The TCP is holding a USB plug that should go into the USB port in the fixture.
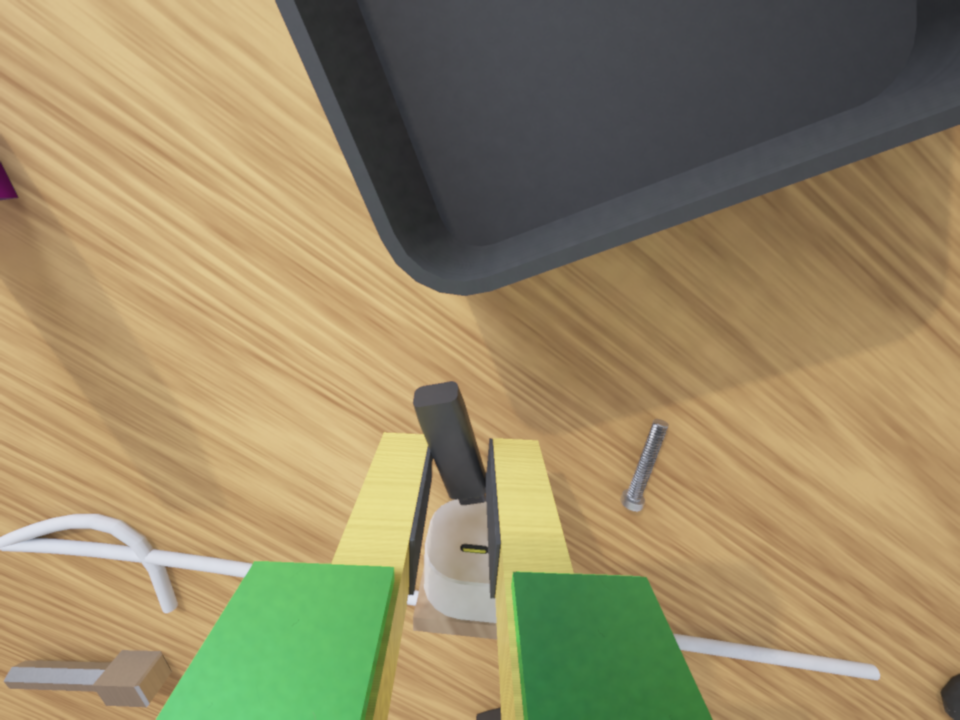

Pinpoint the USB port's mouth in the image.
(474, 548)
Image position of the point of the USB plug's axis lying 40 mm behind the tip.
(438, 403)
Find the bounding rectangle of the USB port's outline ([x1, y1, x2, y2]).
[459, 543, 489, 554]
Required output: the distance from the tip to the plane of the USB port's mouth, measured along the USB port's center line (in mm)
15.5 mm
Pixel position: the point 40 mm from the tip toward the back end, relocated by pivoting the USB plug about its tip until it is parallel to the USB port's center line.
(482, 378)
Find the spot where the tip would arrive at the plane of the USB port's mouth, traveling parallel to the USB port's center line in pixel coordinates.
(470, 540)
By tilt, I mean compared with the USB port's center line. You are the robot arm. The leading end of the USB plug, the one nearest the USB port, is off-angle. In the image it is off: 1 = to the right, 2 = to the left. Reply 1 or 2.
1
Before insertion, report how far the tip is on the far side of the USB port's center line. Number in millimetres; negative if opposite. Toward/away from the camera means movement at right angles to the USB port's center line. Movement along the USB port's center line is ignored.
3.1
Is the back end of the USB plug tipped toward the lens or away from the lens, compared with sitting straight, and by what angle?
Toward the lens, 15°
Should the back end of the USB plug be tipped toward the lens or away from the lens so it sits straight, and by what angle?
Away from the lens, 15°
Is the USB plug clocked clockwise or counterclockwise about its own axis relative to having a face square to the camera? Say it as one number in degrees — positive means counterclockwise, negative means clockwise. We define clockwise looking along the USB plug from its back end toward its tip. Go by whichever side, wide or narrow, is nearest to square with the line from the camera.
-16
